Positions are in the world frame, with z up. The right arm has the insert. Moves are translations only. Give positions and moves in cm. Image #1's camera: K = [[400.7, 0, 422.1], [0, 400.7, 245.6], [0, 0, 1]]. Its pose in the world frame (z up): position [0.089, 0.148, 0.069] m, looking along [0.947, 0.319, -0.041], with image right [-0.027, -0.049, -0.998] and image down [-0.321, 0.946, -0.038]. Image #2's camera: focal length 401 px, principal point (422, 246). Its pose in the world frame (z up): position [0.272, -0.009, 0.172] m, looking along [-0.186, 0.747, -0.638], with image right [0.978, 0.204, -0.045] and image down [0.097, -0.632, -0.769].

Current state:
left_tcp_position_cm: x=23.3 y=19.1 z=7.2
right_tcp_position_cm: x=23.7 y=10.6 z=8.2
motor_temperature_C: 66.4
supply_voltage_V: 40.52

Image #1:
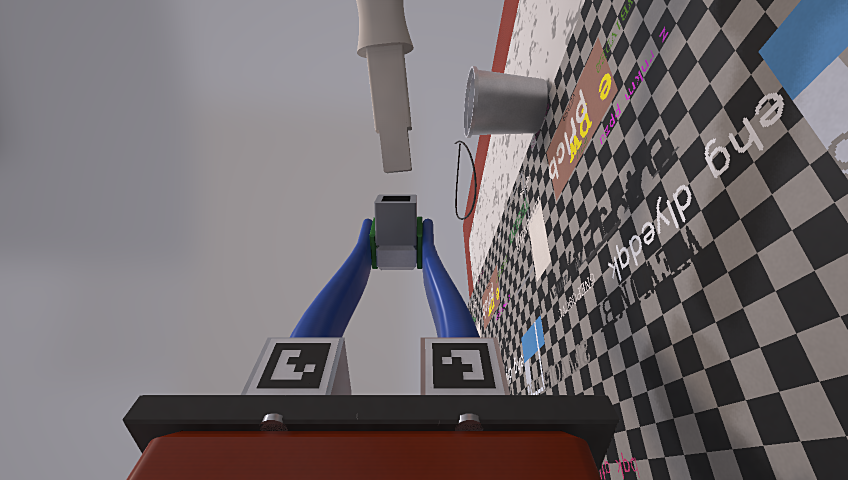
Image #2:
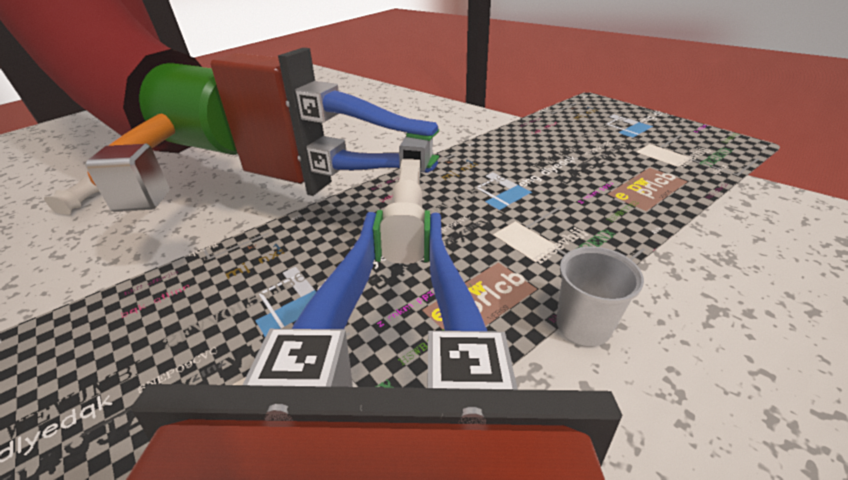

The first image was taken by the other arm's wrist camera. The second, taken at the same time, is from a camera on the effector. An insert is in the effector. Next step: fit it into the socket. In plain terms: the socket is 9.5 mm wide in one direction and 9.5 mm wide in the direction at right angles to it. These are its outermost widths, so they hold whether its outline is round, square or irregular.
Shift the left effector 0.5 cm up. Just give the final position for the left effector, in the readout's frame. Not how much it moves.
x=23.3 y=19.1 z=7.7
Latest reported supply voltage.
40.52 V
